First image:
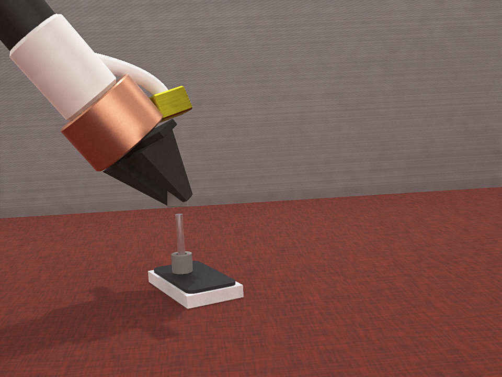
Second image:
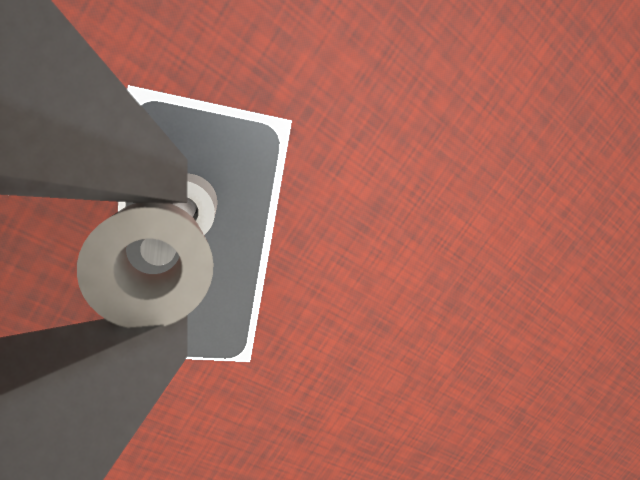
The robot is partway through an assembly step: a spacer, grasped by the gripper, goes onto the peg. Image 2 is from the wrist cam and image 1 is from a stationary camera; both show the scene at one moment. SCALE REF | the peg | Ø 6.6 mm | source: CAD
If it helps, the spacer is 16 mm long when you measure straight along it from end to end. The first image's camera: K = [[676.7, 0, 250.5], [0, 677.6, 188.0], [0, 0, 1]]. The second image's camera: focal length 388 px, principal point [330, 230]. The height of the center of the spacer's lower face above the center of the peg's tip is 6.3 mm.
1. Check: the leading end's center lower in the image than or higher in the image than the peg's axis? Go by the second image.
higher
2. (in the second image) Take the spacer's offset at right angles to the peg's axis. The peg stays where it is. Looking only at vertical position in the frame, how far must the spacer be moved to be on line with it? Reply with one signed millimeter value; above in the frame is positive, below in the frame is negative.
-2.0 mm
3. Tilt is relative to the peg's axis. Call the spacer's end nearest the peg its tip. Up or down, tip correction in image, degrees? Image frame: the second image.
Up 7°
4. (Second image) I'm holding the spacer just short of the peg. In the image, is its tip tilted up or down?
Down
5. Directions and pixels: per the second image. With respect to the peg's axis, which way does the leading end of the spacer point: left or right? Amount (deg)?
left, 9°
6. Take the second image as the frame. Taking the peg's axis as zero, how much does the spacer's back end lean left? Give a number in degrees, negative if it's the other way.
-9
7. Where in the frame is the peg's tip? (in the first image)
[178, 214]
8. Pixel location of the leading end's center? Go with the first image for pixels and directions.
[177, 206]
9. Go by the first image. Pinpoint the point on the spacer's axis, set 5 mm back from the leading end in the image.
[177, 201]
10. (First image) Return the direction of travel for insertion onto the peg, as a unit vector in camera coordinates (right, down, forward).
[0.05, 0.99, 0.15]
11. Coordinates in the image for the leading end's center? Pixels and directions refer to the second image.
[154, 249]
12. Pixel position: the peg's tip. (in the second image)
[158, 250]
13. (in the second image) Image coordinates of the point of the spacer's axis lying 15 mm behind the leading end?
[149, 267]
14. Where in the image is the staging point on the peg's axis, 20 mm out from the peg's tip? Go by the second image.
[133, 290]
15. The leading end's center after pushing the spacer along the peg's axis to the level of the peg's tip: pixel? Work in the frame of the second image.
[160, 240]
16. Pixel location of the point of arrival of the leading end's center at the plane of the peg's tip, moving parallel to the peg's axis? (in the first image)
[178, 213]
